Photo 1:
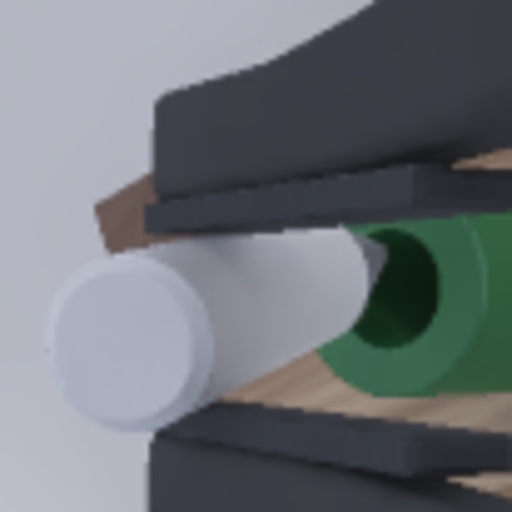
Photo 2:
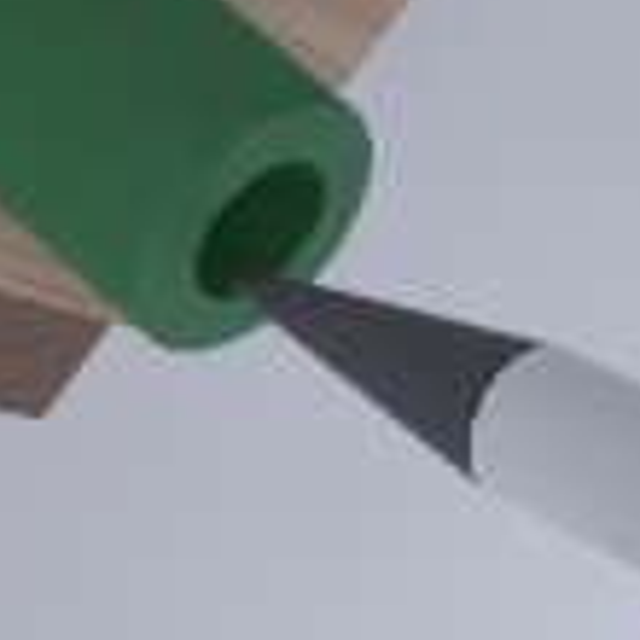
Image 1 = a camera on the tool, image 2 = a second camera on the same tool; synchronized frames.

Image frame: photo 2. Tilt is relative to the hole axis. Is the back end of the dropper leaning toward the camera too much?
Yes
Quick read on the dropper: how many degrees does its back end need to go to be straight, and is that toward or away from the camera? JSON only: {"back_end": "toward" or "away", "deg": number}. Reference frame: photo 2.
{"back_end": "away", "deg": 18}
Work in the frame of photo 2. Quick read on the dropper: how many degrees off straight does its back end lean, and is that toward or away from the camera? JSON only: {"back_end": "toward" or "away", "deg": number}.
{"back_end": "toward", "deg": 18}
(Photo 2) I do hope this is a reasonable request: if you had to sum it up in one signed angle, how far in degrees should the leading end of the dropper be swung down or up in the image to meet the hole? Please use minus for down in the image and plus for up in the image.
+11°
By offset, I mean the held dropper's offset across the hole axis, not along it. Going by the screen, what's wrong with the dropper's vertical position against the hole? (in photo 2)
It's low
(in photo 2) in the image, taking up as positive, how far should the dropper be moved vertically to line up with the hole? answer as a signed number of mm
+3.5 mm
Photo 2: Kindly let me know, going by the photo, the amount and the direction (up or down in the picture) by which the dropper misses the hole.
Down, 3.5 mm
